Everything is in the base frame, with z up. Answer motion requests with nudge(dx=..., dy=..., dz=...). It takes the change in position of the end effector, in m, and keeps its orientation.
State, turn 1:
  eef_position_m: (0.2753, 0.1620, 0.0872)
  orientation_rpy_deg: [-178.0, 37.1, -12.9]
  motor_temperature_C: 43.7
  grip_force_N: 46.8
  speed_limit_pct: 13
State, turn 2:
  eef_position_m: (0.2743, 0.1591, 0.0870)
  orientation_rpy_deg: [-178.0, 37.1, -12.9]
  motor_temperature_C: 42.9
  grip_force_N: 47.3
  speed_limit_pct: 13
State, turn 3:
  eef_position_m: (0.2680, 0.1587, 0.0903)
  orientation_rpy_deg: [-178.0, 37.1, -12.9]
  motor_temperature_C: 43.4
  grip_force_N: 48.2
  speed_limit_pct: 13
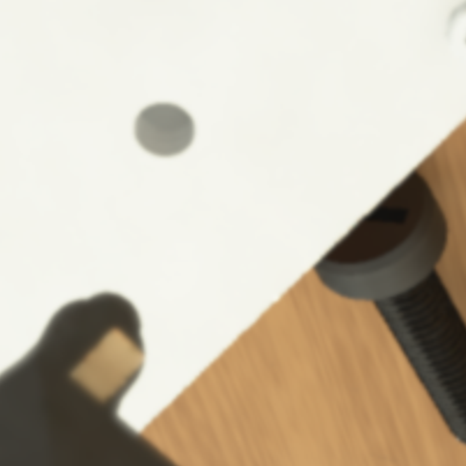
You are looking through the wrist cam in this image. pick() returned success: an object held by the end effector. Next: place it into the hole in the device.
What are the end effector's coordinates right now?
(0.2680, 0.1587, 0.0903)
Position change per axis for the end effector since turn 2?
(-0.0063, -0.0004, 0.0033)
